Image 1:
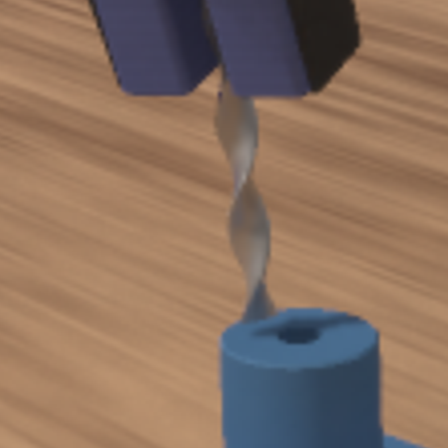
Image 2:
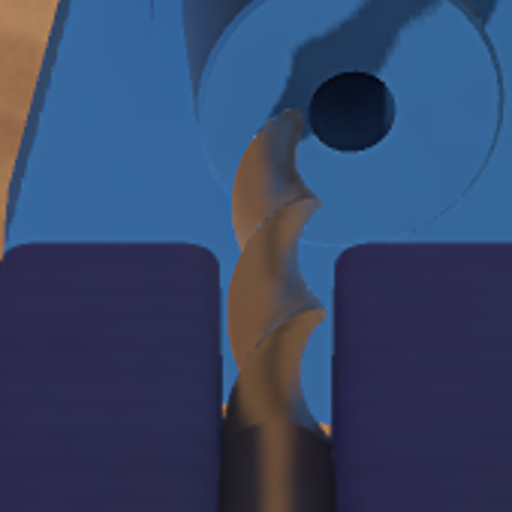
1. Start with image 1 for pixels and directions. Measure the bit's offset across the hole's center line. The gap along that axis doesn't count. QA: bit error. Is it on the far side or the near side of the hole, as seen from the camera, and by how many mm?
Far side, 1.5 mm
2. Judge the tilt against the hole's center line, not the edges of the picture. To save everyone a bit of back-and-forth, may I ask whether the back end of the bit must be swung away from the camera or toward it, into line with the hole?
Toward
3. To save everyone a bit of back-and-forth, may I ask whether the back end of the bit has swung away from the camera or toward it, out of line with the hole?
Away
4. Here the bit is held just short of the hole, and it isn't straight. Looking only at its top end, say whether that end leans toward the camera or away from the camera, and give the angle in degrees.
Away from the camera, 3°
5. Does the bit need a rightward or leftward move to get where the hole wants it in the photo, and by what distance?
Rightward, 4.7 mm
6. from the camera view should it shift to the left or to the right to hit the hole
to the right
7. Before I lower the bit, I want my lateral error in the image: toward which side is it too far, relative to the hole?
The left.
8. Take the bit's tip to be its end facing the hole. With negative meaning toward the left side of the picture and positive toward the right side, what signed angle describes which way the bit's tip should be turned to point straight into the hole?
-4°
